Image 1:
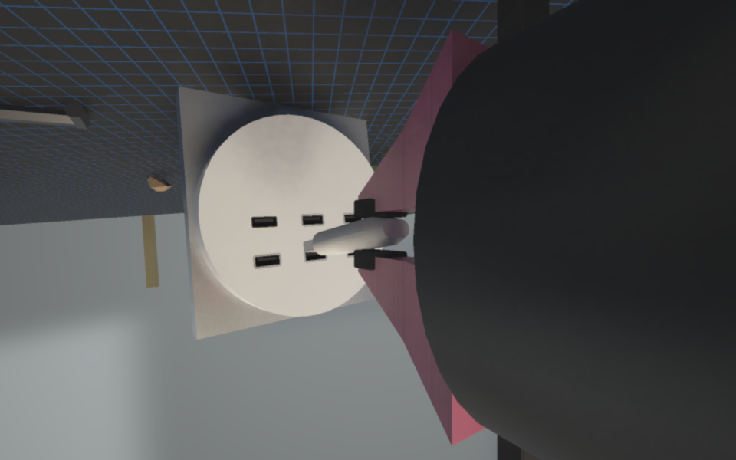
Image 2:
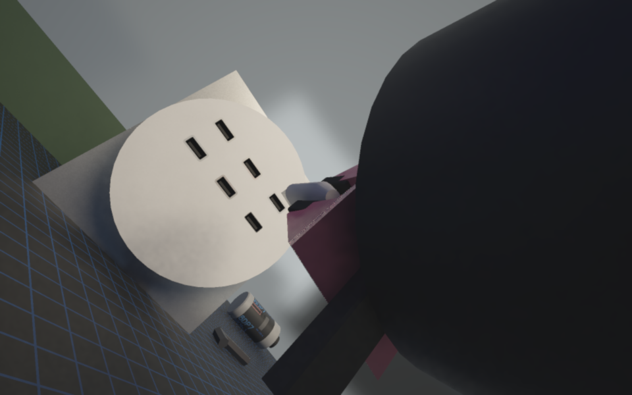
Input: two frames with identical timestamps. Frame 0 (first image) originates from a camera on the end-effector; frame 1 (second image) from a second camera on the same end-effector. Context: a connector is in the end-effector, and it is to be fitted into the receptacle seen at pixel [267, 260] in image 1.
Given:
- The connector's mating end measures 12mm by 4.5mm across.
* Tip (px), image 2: (290, 200)

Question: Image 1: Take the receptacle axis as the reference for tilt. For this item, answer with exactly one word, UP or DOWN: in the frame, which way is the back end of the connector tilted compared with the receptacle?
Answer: UP

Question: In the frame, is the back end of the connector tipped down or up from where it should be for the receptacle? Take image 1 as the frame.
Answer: up
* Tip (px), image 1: (315, 246)

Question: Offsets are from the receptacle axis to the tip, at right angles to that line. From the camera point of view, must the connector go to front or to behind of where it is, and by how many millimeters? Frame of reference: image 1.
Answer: To front, 7 mm
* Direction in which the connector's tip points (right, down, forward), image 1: [-0.62, 0.15, 0.77]

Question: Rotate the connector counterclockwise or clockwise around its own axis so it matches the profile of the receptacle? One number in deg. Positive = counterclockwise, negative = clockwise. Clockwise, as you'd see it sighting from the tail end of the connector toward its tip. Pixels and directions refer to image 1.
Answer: 3
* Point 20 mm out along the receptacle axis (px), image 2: (290, 203)
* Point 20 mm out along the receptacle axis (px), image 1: (283, 260)
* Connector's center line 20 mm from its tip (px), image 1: (342, 240)
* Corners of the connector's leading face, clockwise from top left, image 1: (302, 241), (327, 241), (328, 251), (303, 252)

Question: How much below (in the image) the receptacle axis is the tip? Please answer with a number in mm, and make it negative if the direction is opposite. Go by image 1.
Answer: -6
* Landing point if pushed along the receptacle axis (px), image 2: (264, 199)
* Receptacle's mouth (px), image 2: (277, 202)

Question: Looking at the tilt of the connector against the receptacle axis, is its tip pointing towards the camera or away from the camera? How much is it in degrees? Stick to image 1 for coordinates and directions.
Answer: 2 degrees towards

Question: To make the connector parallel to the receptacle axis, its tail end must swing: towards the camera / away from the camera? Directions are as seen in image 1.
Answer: Towards
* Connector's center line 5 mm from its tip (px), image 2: (293, 200)
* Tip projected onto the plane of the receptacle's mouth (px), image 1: (280, 249)

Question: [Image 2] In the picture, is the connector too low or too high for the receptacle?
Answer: It's too high in the picture.

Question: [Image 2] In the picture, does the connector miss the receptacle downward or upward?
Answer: It misses upward in the picture.

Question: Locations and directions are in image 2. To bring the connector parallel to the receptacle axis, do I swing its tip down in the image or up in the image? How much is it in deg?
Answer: 1 degree down
